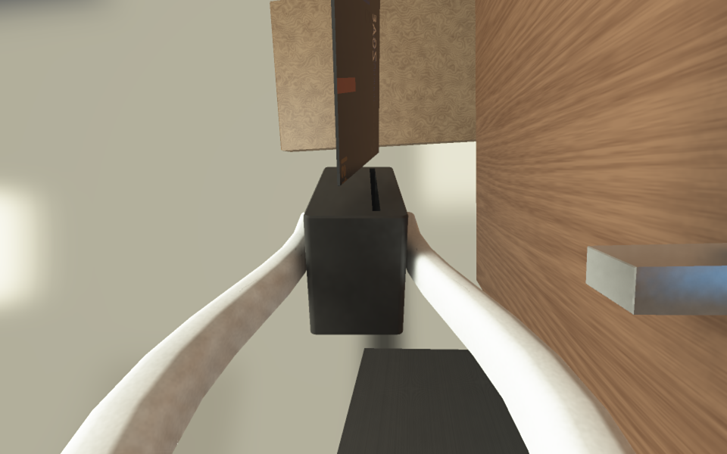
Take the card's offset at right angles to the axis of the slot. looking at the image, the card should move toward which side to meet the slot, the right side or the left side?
the right side

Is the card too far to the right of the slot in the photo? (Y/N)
N

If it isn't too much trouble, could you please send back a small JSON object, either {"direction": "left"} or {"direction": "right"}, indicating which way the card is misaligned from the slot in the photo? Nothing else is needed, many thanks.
{"direction": "left"}

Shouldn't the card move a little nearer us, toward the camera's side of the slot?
Yes

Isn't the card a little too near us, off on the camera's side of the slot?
No
